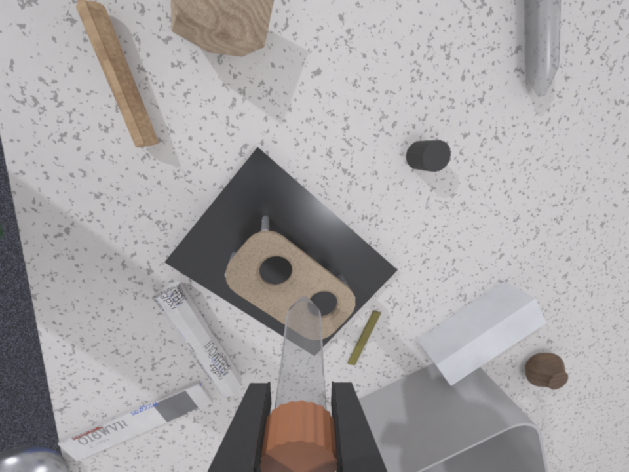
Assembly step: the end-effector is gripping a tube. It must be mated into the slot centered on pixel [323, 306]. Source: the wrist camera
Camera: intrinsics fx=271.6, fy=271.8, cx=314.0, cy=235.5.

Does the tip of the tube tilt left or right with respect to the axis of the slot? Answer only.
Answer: right

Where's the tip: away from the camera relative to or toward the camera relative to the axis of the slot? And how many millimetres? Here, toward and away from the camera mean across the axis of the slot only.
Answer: toward, 21.7 mm

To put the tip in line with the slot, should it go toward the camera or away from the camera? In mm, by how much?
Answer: away, 21.7 mm

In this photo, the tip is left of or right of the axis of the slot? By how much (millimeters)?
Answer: left, 10.6 mm

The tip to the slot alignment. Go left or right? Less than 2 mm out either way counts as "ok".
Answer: right

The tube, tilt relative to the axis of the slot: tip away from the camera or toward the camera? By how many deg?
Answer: 0°
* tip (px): [304, 298]
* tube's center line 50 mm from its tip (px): [302, 362]
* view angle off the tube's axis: 33°
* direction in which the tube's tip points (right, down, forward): [-0.02, -0.35, 0.94]
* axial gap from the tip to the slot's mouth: 18.1 mm
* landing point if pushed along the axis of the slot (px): [301, 284]
